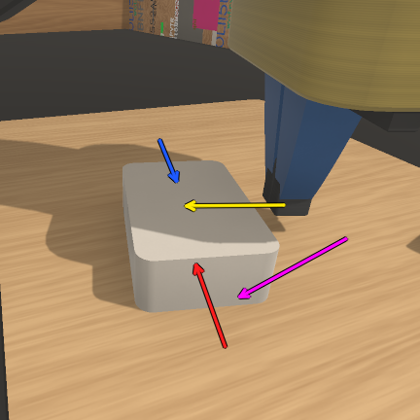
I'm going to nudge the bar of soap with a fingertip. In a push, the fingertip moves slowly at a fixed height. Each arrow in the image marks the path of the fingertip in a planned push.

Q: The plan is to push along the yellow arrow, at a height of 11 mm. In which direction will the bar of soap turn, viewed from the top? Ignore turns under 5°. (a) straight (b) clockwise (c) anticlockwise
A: c

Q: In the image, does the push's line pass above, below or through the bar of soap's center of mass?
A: Above it
